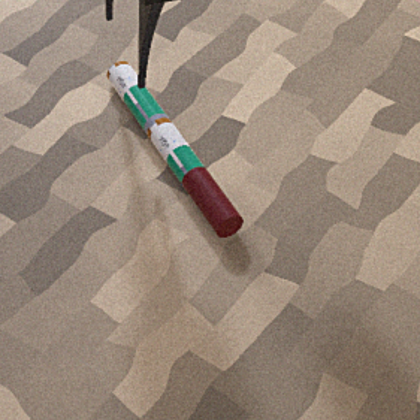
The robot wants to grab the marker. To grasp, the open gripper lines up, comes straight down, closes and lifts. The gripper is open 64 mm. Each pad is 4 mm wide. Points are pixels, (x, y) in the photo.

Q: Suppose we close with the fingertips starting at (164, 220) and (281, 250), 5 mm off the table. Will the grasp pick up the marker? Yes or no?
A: No
